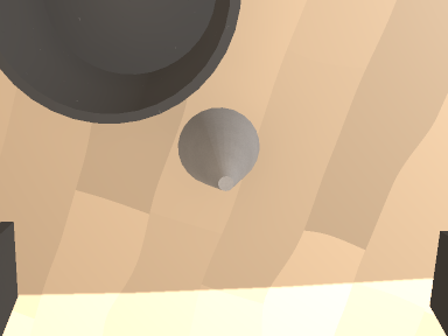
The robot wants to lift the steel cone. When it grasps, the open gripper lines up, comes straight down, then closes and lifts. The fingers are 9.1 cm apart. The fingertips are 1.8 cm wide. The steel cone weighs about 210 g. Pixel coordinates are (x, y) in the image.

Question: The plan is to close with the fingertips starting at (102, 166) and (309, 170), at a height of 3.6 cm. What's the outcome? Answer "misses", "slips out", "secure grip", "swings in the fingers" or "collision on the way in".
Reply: secure grip
